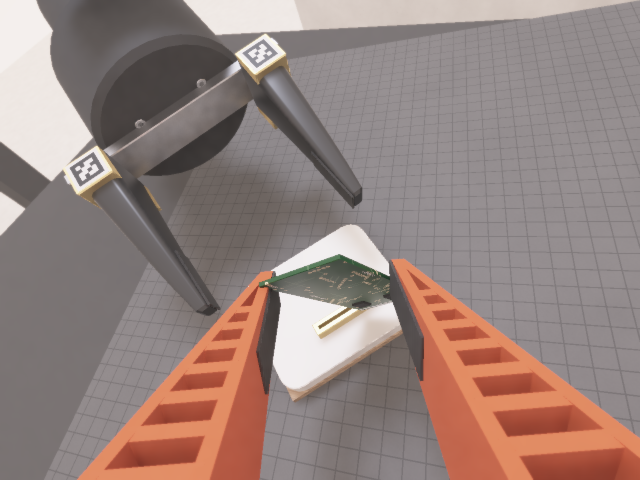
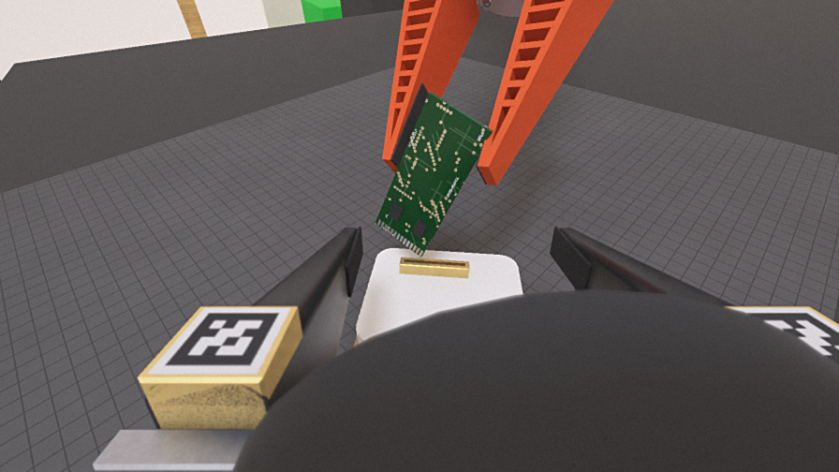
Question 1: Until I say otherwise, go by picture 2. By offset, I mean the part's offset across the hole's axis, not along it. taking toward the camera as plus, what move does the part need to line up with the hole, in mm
+11.4 mm
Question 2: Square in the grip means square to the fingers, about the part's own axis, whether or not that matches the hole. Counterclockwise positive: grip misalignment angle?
+4°
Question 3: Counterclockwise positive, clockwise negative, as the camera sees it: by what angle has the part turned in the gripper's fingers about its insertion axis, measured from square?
4°
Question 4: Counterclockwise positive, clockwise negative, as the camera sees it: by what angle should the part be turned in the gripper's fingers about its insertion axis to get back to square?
-4°
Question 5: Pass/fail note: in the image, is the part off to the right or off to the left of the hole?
Off to the left
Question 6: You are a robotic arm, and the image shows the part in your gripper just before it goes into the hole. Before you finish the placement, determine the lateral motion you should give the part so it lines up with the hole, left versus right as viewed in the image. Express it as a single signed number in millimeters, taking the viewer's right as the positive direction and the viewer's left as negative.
+17.5 mm
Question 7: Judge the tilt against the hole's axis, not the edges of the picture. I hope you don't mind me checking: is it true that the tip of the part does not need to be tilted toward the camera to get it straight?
No
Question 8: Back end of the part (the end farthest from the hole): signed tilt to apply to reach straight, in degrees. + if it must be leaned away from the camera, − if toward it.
3°
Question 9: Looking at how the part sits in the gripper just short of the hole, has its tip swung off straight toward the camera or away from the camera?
Its tip has swung 3° away from the camera.
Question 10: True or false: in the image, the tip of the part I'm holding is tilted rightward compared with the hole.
False
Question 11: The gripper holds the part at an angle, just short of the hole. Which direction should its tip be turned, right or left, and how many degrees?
Right, 22 degrees
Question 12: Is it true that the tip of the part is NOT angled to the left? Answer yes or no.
no
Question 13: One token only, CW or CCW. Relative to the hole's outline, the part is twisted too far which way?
CW
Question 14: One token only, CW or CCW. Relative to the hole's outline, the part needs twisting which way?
CCW
